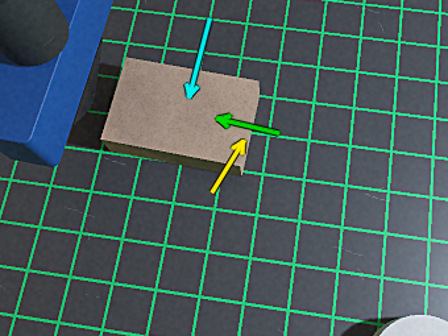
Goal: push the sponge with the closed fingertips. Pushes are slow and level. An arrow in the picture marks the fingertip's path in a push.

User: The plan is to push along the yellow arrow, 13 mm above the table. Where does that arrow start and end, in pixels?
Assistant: From (212, 191) to (243, 141)

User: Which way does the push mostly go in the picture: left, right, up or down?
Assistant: up

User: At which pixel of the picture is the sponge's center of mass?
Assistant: (183, 116)

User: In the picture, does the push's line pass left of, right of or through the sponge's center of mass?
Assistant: Right of it

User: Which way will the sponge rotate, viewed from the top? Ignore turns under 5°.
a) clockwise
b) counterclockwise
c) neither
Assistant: b
